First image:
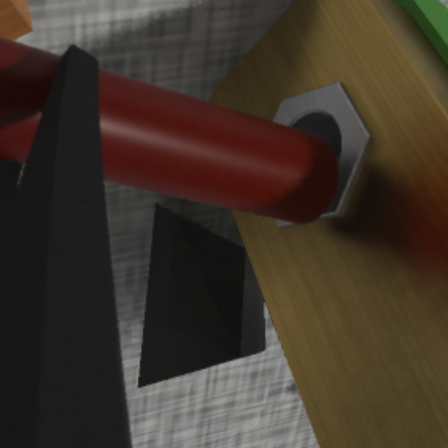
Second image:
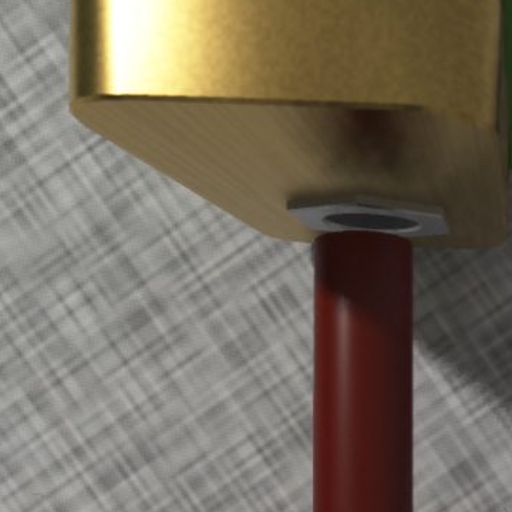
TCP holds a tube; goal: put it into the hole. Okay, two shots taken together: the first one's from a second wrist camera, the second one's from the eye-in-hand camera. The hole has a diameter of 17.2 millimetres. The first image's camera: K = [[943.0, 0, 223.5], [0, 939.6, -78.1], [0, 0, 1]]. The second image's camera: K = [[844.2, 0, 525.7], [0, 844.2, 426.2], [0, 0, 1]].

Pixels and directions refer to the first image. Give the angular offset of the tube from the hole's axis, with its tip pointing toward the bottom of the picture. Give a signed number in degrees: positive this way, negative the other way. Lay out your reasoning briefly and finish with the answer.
Tip at (304, 178)
50 mm back along its center line: (96, 123)
If it were straight, that would be at (97, 93)
The difference has a component of 27.1 px toward the bottom of the picture
At about 6.34 px/mm, that's 27.1 / 6.34 = 4.3 mm
Its back end leans asin(4.3 / 50) = 5° that way, so its tip points toward the top of the picture
=> -5
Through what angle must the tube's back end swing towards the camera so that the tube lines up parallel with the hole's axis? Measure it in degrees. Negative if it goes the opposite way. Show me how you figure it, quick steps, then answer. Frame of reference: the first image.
Tip at (304, 178)
50 mm back along its center line: (96, 123)
If it were straight, that would be at (97, 93)
The difference has a component of 9.7 px nearer to the camera
At about 3.23 px/mm, that's 9.7 / 3.23 = 3.0 mm
Its back end leans asin(3.0 / 50) = 3° that way, so its tip points further from the camera
=> -3
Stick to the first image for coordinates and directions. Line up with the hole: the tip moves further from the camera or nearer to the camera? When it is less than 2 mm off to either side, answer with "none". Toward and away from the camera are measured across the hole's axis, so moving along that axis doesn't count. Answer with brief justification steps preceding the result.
The first image: tip at (304, 178), hole at (307, 152)
The second image: tip at (364, 244), hole at (372, 223)
Let g be the gap along the axis, d the offset away from the first image's camera, and s the offset downward in the first image
s ≈ 4.8 mm
In the first image it looks -1.3 mm out along the axis: 0.72 g + 0.69 d - 0.01 s = -1.3
In the second image it looks 3.5 mm out along the axis: 0.98 g + 0.13 d - 0.12 s = 3.5
Solving: g = 5.1 mm, d = -7.1 mm
=> further
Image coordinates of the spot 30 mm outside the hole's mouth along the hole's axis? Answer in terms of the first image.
(198, 105)
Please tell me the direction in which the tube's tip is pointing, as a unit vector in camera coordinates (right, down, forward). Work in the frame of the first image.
[0.71, 0.34, 0.61]
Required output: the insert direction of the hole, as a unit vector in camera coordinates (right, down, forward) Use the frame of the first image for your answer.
[0.72, 0.43, 0.55]
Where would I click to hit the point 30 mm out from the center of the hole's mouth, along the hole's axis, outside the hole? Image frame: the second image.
(368, 386)
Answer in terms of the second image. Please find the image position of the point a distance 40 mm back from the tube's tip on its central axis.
(363, 473)
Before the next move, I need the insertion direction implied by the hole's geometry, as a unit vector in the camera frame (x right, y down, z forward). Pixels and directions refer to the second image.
[0.03, -1.00, -0.04]
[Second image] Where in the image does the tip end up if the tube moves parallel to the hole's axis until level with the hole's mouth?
(364, 214)
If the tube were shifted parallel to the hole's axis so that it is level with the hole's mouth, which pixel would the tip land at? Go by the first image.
(322, 185)
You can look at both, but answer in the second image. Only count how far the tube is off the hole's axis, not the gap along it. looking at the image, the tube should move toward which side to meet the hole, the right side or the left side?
the right side
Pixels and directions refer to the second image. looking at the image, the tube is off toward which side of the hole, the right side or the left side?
the left side
